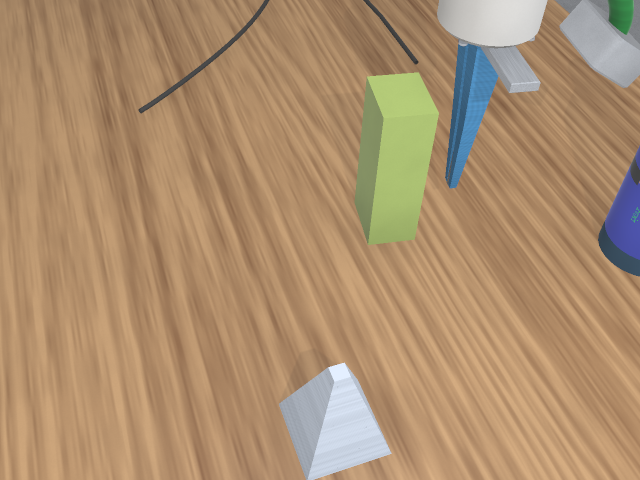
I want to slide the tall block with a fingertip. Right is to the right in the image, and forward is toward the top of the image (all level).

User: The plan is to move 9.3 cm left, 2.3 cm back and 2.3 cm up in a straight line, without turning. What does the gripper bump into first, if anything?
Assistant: The tall block
